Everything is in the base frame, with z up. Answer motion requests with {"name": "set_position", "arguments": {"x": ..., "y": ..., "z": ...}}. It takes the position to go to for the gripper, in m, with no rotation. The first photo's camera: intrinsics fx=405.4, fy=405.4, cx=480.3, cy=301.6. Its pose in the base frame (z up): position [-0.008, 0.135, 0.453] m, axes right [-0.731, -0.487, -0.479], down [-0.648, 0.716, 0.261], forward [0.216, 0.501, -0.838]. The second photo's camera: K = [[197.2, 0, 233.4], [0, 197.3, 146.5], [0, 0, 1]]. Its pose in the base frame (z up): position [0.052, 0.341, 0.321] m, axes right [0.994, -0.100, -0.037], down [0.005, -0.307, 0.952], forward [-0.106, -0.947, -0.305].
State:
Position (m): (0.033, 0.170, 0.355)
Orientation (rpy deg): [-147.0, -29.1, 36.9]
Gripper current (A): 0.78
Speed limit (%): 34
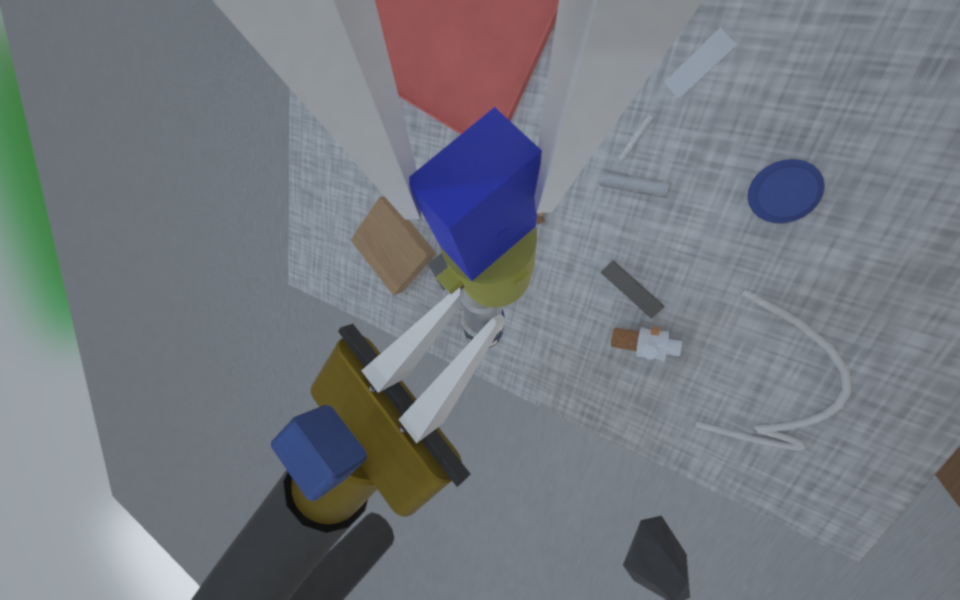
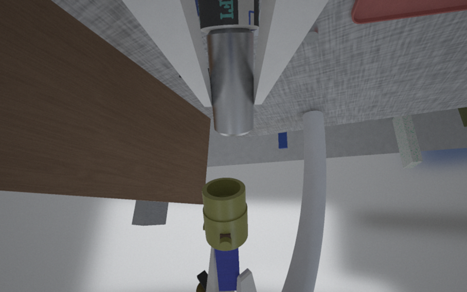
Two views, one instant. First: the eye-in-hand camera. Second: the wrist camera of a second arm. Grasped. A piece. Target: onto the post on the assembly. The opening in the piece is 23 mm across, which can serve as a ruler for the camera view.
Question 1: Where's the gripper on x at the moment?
0.033 m

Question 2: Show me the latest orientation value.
[-147.0, -29.1, 36.9]

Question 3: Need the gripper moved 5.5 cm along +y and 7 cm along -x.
{"name": "set_position", "arguments": {"x": -0.037, "y": 0.225, "z": 0.355}}
